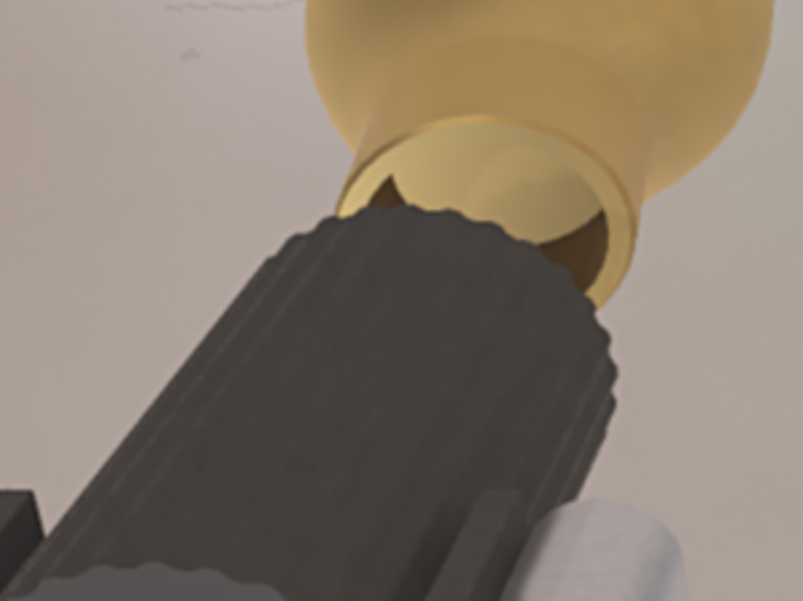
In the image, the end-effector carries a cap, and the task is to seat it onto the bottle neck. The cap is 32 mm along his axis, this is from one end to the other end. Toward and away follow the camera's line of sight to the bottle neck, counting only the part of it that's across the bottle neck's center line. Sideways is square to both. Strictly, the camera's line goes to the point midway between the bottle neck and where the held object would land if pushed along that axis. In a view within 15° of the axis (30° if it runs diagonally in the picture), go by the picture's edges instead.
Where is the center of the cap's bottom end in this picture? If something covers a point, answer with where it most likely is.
(428, 365)
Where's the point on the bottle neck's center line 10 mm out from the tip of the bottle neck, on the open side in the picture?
(460, 331)
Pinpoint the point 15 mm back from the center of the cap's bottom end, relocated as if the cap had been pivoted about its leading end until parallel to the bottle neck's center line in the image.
(380, 530)
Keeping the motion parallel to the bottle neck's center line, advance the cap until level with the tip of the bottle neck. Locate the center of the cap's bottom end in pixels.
(455, 272)
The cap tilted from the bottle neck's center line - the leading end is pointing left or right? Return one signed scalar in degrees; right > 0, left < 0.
11.4
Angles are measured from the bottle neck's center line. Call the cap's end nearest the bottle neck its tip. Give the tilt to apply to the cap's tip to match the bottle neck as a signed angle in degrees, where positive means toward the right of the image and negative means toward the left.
-11.4°
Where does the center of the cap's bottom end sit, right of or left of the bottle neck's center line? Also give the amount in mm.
left, 1.5 mm
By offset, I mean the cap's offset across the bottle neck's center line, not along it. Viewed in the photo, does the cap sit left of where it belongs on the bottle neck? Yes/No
Yes
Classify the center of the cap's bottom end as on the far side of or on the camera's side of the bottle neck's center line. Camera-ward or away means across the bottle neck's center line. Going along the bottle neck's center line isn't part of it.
far side
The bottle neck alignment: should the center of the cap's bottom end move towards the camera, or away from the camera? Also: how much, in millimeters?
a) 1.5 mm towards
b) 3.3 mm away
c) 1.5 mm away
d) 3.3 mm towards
d
